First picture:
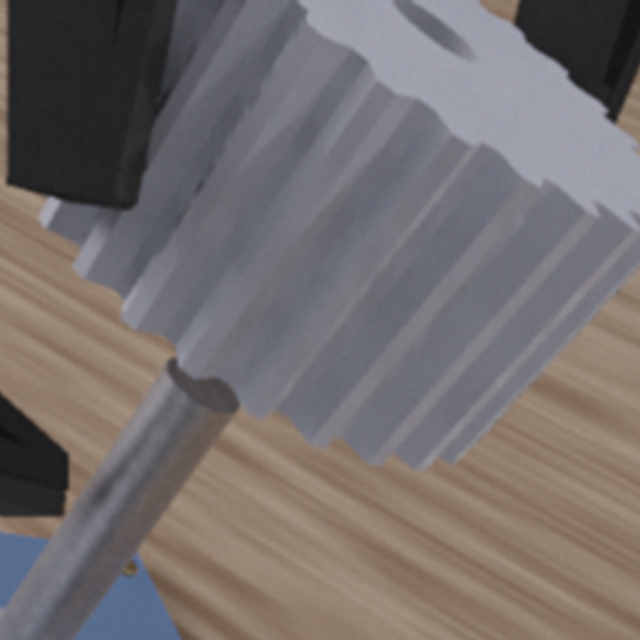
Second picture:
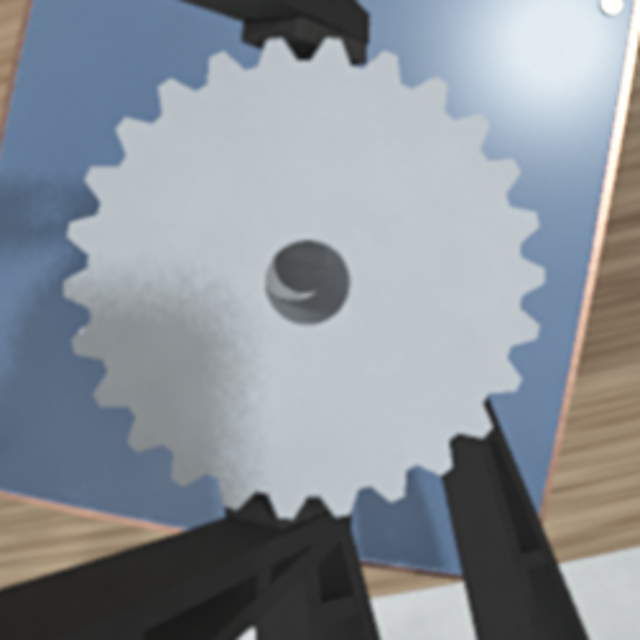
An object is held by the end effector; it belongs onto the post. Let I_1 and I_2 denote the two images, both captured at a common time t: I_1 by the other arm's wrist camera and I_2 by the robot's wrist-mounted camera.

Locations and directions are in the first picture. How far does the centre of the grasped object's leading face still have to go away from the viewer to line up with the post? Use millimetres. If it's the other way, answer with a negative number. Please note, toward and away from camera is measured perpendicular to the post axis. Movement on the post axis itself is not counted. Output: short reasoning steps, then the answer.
Leading end at [262, 274], post at [203, 384]
Gap along the axis ≈ 10.5 mm
Pushed straight on, it lands at [195, 374]
Its miss has a component of 4.2 px away from the viewer
Scale that way ≈ 4.69 px/mm
Offset = 4.2 / 4.69 = 0.9 mm
So: -0.9

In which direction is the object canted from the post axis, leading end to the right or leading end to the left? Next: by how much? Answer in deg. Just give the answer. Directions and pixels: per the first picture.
1 deg left

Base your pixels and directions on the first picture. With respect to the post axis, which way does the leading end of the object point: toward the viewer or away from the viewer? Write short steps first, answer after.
If it were straight, the object would be seen about 72° from end-on
It's seen about 69° from end-on
Its tail end leans 72 - 69 = 3° toward the viewer, so its leading end points away from the viewer
So: away
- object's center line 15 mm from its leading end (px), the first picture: [375, 114]
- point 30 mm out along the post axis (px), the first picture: [422, 64]
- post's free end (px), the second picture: [304, 262]
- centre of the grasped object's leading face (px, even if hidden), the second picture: [293, 265]
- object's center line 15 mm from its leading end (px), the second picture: [302, 276]
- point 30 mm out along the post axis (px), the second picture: [311, 273]
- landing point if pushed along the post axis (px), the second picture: [292, 262]

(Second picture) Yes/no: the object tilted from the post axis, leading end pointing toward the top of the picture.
yes

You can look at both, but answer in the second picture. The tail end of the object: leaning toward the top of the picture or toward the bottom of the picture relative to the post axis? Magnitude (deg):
2 deg down
